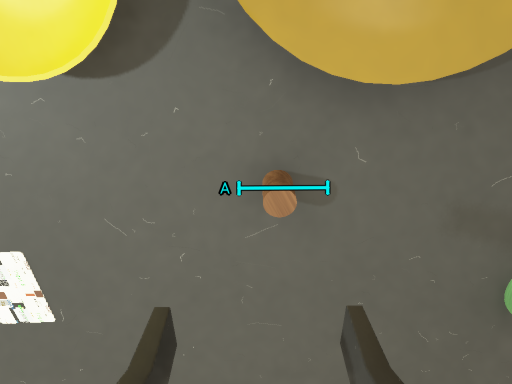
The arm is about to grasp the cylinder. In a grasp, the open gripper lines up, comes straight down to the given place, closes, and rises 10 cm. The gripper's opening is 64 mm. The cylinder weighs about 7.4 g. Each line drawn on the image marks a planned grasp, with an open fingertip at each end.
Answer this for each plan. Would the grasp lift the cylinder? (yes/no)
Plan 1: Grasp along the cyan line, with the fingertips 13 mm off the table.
yes
